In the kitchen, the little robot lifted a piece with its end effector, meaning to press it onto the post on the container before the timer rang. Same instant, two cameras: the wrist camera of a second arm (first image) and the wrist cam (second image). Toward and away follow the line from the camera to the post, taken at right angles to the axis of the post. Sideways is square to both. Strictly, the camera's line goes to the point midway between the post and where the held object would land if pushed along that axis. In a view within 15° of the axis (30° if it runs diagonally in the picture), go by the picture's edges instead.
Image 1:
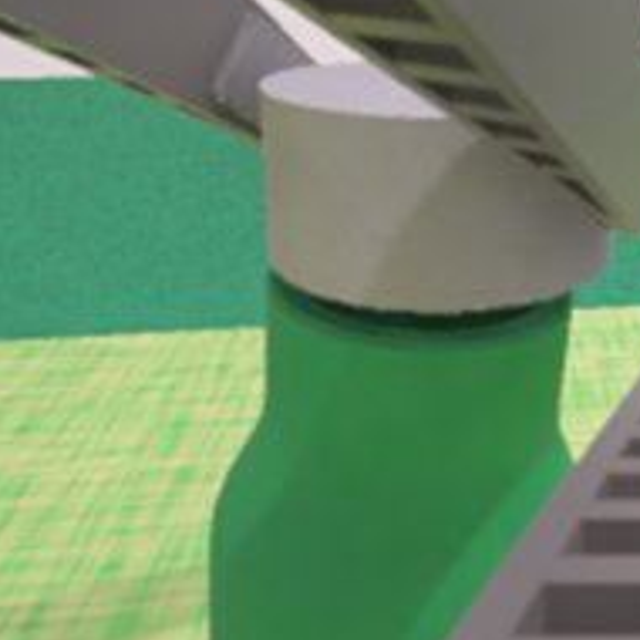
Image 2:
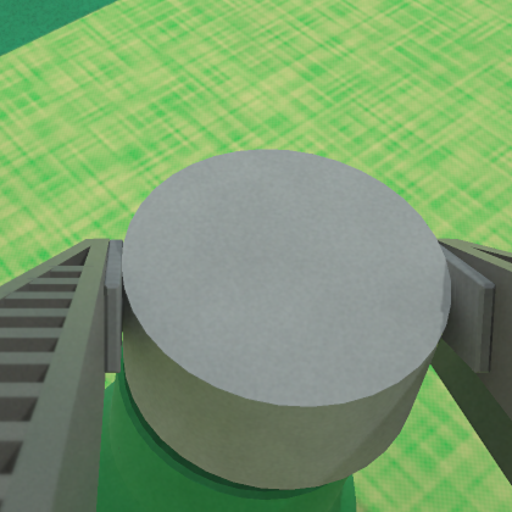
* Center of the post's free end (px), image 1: x=425, y=274
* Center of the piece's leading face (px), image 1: x=446, y=247
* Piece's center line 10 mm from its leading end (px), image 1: x=445, y=179
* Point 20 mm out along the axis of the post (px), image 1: x=435, y=140
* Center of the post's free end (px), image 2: x=247, y=371
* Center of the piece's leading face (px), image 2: x=267, y=351
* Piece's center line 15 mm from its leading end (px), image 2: x=277, y=295
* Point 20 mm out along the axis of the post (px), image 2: x=271, y=298
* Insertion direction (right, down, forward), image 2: [-0.10, 0.71, 0.69]
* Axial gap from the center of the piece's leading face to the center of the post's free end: 0.47 cm
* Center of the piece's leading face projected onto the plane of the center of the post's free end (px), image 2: x=262, y=367
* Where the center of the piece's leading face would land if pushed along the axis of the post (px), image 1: x=443, y=278
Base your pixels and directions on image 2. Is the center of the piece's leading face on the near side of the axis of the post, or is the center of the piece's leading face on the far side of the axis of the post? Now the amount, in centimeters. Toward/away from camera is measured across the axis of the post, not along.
0.18 cm to the far side
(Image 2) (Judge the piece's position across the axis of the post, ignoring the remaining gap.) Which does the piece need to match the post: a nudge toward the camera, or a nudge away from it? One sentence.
It needs a nudge toward the camera.
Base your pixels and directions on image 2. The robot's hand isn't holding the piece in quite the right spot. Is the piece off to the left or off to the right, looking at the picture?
It's off to the right.
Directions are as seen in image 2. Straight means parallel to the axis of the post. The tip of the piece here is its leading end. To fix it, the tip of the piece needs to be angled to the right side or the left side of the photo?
It needs to be angled to the left side.
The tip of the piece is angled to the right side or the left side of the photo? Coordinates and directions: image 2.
It is angled to the right side.
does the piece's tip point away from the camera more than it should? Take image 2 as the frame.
yes
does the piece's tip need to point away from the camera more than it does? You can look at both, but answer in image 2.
no
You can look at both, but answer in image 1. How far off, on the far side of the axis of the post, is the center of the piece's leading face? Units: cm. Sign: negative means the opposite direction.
-0.08
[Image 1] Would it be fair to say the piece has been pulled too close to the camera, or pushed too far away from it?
pulled
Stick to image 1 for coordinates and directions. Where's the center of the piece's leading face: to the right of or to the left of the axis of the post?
Right
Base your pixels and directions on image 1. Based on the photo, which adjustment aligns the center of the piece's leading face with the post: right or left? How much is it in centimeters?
0.26 cm left
